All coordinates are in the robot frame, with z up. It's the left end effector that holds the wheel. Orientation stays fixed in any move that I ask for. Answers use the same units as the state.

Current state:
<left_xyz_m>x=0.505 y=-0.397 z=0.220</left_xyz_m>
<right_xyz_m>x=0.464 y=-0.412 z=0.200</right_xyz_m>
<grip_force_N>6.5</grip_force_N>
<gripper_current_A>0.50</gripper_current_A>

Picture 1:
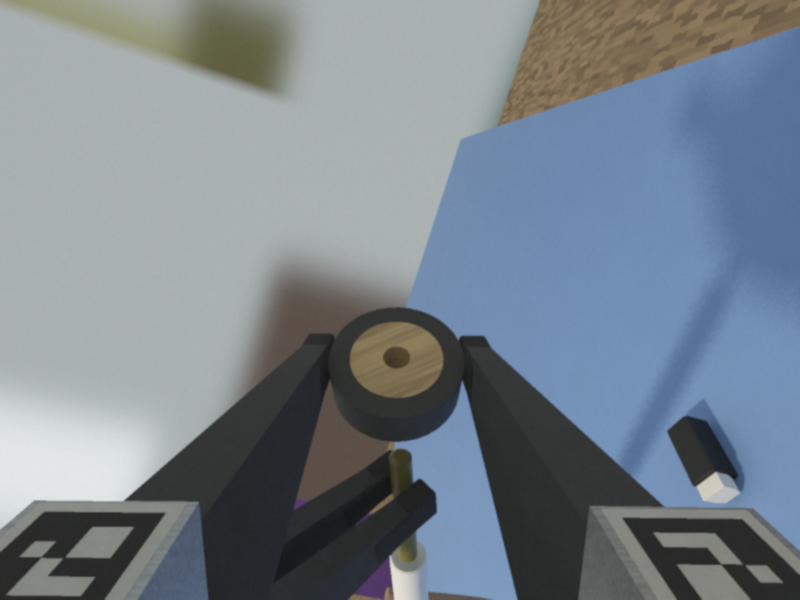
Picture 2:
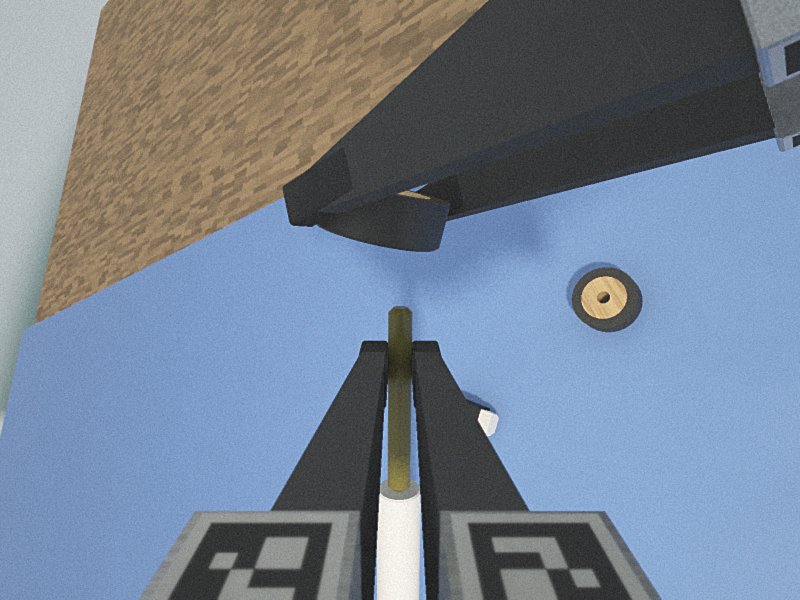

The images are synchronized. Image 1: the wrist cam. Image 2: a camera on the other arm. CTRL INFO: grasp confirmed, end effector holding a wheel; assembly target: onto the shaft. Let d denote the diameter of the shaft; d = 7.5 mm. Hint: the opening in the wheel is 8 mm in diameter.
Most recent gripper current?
0.50 A
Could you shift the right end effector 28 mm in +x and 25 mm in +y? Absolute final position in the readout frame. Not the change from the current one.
x=0.492 y=-0.387 z=0.200
